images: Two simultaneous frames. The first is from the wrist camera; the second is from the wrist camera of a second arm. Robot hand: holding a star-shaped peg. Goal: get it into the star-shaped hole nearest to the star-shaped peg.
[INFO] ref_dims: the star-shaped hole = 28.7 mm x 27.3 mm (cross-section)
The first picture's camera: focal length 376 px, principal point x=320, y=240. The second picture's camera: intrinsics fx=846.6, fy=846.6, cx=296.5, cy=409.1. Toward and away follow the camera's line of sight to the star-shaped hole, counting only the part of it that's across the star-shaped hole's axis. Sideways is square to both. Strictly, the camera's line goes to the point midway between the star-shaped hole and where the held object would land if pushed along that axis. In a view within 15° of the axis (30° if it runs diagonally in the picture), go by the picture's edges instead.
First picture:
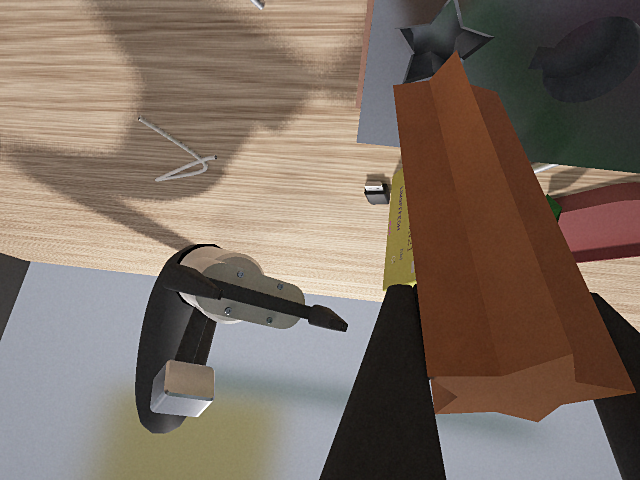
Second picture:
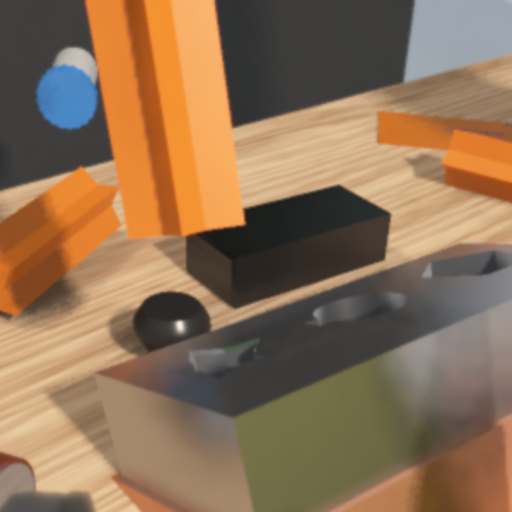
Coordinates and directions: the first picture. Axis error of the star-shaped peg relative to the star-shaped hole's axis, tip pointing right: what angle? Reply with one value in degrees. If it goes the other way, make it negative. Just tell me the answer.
-4
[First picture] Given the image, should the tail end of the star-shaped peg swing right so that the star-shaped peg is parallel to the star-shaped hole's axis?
no
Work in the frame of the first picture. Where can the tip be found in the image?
x=440, y=104
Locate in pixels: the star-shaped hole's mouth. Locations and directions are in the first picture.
x=439, y=49
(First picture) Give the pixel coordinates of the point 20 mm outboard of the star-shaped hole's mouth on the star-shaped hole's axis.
x=444, y=77
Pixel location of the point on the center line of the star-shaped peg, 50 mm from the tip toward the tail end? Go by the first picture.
x=476, y=240
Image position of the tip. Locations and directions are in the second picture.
x=188, y=229
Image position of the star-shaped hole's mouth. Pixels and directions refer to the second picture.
x=222, y=358
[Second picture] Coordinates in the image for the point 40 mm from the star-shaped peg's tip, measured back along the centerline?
x=160, y=54
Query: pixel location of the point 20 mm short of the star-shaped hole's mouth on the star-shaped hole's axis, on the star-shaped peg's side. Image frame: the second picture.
x=206, y=283
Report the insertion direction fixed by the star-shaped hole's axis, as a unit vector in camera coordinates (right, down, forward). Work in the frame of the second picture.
[0.17, 0.92, 0.34]
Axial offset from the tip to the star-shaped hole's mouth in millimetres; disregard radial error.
34.1 mm
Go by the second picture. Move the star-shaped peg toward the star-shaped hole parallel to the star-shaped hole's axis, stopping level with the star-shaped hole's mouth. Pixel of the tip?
x=217, y=361
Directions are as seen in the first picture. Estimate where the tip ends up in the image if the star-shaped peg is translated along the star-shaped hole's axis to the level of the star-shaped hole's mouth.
x=433, y=50
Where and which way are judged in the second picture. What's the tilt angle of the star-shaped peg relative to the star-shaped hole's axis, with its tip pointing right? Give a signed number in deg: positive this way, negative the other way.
-3
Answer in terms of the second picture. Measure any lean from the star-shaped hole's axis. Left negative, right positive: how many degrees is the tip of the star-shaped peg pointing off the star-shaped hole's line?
-3°
